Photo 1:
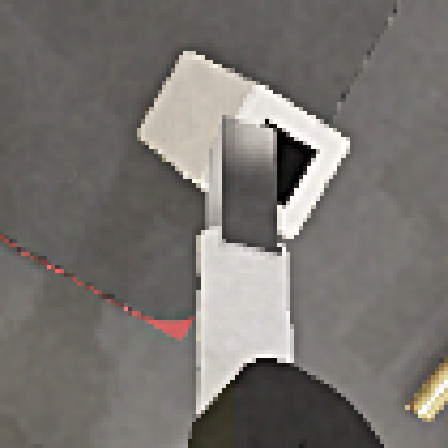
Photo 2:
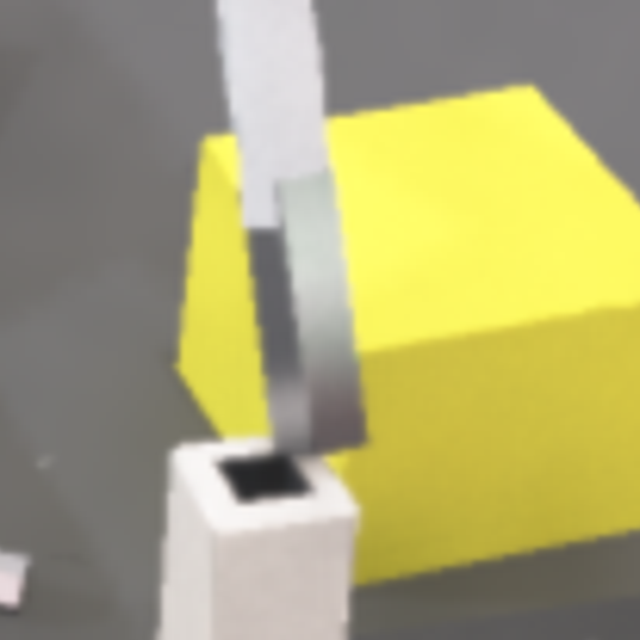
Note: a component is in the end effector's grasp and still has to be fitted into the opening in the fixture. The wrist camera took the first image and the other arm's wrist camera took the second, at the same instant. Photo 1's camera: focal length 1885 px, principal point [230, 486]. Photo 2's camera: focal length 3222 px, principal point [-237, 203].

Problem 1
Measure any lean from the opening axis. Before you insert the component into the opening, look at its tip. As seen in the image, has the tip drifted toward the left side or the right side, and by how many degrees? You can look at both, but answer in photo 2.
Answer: The right side, 12 degrees
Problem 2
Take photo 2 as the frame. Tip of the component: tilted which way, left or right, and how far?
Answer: 12° to the right
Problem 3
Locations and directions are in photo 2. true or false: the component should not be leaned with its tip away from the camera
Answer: false
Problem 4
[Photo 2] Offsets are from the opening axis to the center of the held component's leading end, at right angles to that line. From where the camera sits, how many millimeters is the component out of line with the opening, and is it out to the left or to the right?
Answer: 4 mm, to the right
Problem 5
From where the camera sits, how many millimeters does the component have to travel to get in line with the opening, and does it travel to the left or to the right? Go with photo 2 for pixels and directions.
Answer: 4 mm, to the left
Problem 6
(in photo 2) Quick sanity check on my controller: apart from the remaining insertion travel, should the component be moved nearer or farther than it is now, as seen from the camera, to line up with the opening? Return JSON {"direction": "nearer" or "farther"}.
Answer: {"direction": "nearer"}
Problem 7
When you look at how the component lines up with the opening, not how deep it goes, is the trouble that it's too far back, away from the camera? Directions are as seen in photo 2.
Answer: Yes
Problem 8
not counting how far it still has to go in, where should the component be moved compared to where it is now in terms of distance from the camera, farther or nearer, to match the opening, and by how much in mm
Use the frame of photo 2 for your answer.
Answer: nearer, 2 mm
